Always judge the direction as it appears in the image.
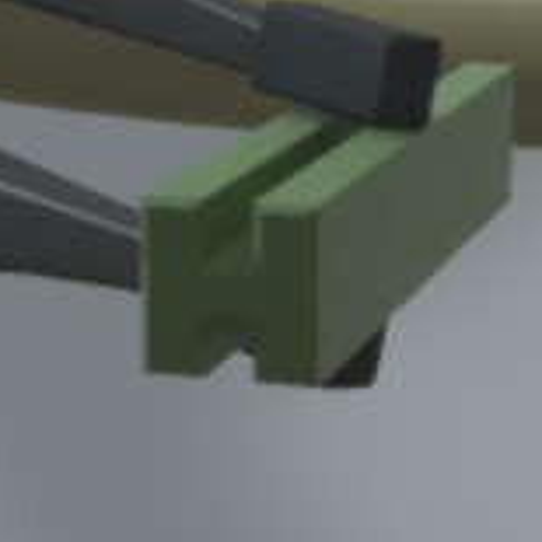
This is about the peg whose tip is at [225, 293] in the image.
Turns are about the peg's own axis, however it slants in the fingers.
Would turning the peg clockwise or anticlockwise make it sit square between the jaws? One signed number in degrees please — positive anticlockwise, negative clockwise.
-10

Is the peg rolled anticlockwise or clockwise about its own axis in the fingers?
Anticlockwise
